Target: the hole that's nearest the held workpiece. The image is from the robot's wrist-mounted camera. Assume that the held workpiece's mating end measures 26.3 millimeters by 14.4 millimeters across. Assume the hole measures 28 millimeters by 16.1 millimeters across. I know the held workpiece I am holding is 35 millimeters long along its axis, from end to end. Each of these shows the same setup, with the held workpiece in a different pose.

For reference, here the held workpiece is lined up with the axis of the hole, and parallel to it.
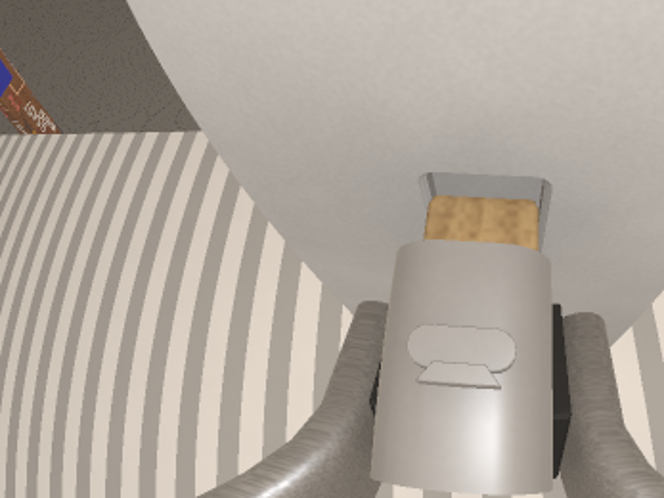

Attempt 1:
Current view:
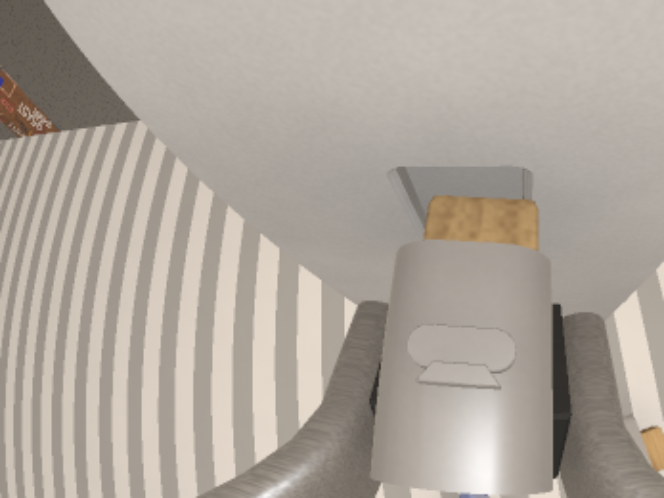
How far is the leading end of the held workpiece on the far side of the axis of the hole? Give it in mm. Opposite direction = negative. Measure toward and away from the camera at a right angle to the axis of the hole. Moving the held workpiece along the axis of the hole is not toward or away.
4.9
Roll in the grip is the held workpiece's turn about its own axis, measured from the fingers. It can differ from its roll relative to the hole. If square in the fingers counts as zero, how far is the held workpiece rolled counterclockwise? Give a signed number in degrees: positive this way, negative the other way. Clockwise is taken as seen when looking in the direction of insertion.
0
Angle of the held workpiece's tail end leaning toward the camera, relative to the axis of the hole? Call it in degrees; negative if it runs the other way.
6
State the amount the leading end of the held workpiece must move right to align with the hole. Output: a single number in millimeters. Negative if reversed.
-2.7
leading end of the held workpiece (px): (486, 238)

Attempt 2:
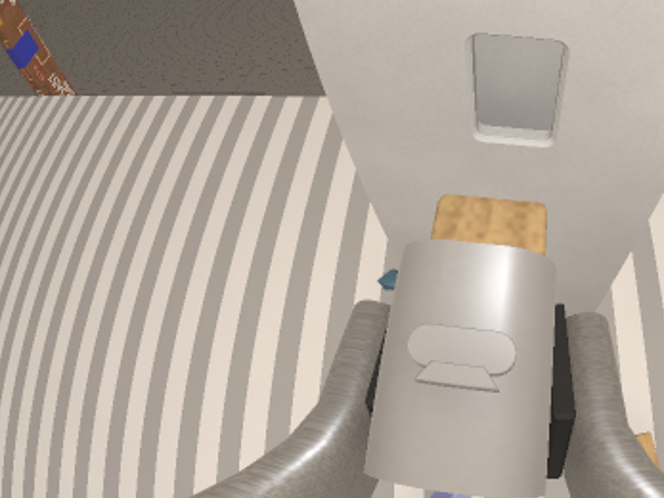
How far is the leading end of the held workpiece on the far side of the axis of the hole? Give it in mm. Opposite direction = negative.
0.1
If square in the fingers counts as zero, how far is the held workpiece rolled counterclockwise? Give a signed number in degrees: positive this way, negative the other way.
0
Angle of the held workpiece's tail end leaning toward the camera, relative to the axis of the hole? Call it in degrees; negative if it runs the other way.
0
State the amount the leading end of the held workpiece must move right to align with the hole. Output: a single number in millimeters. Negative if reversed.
0.4
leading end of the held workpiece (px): (494, 239)

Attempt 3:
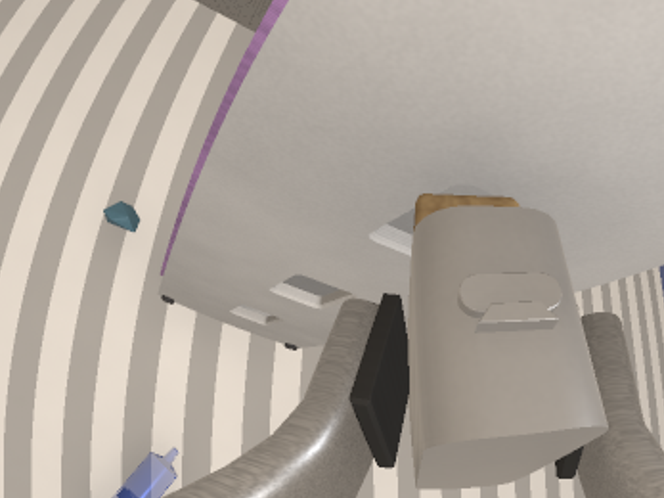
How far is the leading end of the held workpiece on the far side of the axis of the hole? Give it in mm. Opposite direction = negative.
-3.0
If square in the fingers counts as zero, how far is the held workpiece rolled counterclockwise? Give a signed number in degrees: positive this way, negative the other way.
-10
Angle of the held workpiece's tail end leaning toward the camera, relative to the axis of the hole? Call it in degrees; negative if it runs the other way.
11
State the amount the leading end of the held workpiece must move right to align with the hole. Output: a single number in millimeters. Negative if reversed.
-1.3
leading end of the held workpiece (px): (457, 246)

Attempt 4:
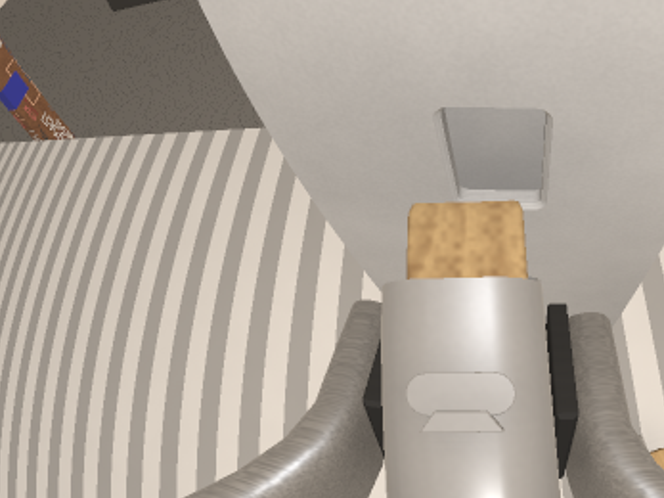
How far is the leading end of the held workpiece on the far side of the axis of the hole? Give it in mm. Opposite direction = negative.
-2.5
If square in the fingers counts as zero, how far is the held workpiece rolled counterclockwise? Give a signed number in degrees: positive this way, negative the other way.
0
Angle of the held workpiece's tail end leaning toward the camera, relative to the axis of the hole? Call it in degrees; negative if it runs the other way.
-8
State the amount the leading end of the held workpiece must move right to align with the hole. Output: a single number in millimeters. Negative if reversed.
3.2
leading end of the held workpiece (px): (470, 232)

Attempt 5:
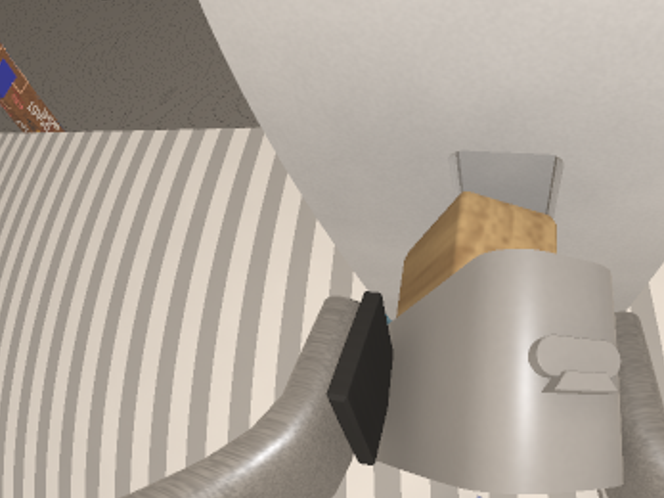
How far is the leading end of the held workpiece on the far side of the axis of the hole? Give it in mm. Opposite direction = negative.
-6.7
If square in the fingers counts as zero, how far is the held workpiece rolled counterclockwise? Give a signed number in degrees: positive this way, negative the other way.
-27
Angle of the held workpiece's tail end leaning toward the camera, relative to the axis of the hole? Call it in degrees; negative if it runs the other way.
0
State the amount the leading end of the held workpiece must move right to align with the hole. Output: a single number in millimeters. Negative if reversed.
5.0
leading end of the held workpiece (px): (472, 238)

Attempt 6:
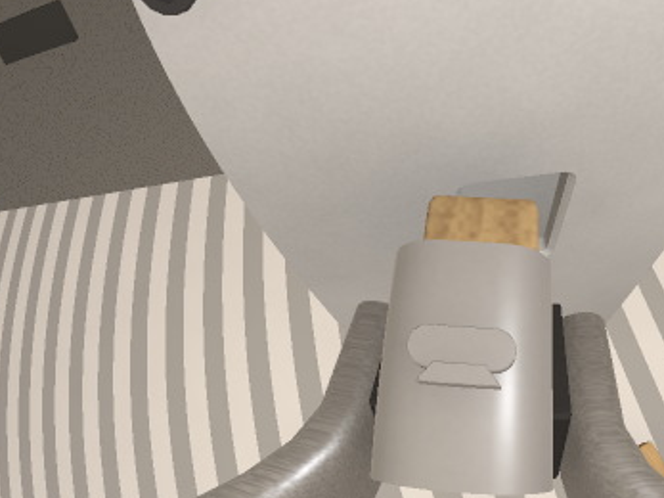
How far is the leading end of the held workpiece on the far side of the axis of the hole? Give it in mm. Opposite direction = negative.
-5.5
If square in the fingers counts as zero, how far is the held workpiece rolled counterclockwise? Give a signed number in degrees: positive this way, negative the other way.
0
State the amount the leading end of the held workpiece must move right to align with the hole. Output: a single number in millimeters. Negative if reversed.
4.4
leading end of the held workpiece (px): (486, 238)

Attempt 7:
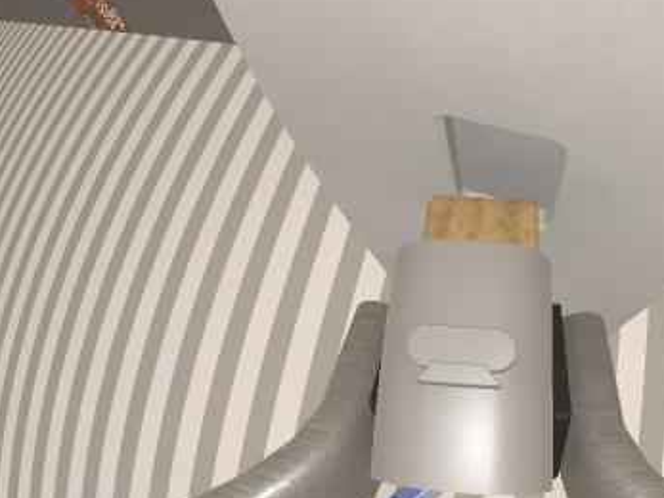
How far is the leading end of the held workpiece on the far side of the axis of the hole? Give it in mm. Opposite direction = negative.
4.7
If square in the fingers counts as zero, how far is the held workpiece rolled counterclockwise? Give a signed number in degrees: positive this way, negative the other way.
0
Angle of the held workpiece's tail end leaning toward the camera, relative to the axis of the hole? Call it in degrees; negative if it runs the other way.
7
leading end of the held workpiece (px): (486, 238)
